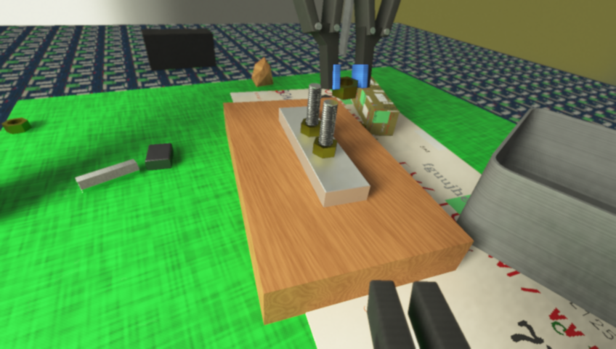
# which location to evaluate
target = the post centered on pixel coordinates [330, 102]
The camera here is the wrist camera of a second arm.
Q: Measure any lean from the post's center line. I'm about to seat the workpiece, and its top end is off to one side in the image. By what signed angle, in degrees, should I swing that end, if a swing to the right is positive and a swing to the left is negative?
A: 3.7°
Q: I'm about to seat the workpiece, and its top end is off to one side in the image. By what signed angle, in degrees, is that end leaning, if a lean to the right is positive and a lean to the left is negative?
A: -3.7°
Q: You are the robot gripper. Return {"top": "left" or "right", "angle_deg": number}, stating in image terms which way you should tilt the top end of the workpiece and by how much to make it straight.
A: {"top": "right", "angle_deg": 3.7}
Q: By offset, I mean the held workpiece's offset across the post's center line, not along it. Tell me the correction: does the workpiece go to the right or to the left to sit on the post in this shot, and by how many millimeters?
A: To the left, 9.8 millimeters
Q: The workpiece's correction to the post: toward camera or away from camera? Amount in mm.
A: Toward camera, 15.5 mm.
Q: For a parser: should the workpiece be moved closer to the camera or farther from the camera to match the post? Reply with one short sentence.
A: It should be moved closer to the camera.
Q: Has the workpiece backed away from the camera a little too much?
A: Yes
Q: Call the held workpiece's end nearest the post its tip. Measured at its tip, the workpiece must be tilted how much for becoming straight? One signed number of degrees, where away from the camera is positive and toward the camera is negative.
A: -6.4°
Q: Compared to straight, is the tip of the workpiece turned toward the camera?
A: No
